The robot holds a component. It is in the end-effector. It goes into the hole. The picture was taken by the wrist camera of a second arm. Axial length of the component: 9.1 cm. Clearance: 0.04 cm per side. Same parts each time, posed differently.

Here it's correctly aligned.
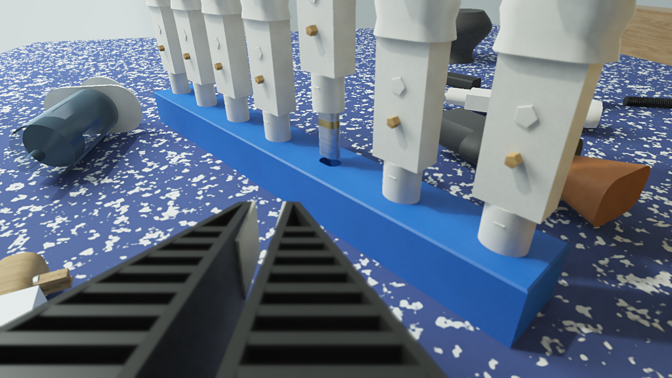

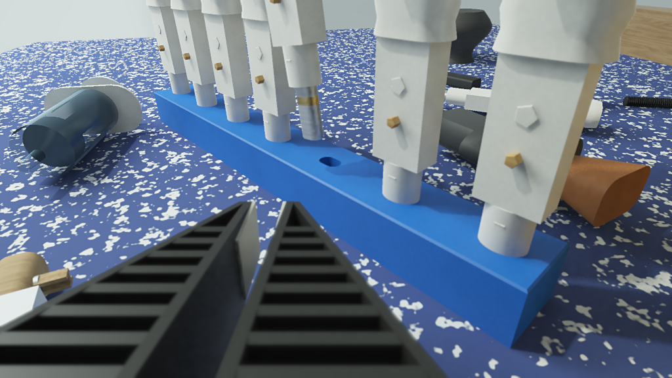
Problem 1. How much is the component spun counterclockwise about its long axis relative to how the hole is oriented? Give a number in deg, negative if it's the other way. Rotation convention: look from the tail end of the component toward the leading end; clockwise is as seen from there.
-3.0
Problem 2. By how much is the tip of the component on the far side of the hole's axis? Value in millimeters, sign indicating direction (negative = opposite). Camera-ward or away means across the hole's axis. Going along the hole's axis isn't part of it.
-5.4
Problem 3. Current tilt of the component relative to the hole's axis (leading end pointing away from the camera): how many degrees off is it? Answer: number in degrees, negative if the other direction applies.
-6.6
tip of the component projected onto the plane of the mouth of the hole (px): (315, 169)

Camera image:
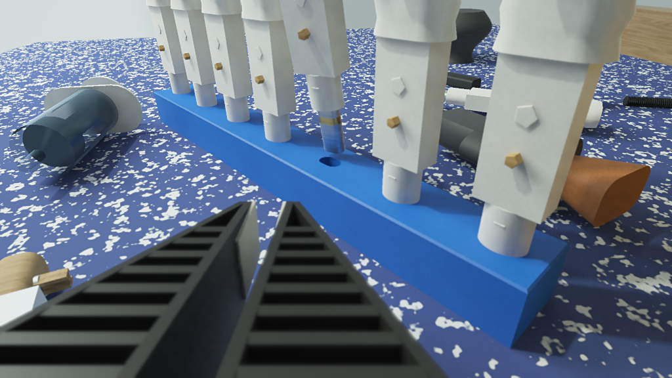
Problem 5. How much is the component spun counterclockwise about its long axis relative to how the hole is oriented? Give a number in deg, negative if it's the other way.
12.1
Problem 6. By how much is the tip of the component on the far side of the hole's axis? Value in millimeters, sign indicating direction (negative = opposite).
3.9
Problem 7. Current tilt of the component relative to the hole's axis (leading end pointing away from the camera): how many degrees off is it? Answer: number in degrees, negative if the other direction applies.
5.2
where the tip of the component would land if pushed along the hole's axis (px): (335, 156)

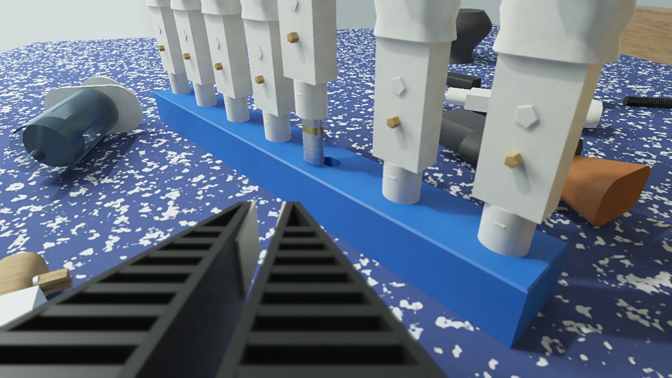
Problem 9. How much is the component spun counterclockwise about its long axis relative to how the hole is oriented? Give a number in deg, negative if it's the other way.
-0.4
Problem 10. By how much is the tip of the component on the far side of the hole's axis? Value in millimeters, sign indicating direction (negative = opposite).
-0.5
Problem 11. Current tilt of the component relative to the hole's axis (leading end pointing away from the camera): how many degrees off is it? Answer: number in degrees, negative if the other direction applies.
0.0
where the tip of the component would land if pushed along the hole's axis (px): (314, 162)
